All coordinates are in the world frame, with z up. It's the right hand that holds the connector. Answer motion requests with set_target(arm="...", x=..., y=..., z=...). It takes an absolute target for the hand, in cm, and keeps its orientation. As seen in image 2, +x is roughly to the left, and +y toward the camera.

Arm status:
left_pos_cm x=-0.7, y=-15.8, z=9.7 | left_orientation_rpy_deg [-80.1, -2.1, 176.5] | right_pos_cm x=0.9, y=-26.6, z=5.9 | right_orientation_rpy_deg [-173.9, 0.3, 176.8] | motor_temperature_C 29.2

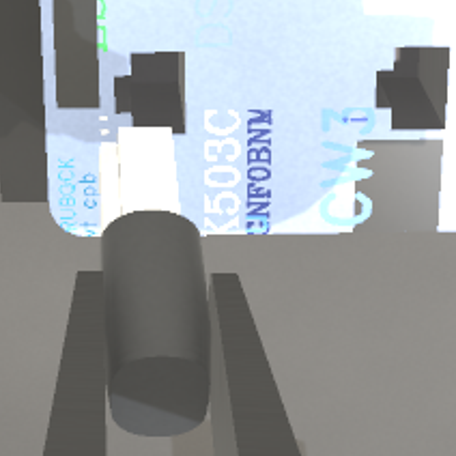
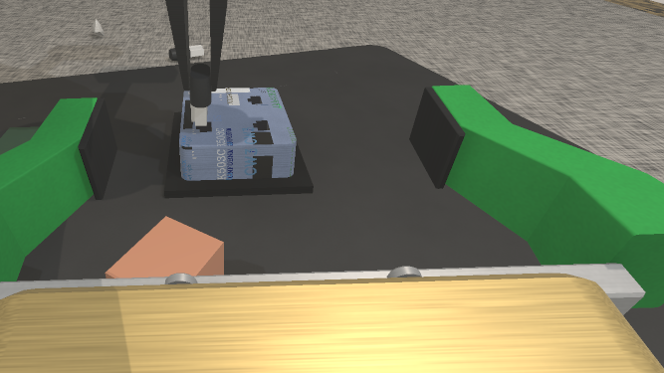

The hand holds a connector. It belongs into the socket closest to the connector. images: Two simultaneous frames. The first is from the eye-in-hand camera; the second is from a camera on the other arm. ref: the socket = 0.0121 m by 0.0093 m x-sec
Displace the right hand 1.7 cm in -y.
set_target(arm="right", x=0.9, y=-28.3, z=5.9)
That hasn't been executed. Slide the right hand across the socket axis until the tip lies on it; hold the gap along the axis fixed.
set_target(arm="right", x=0.7, y=-27.1, z=5.9)
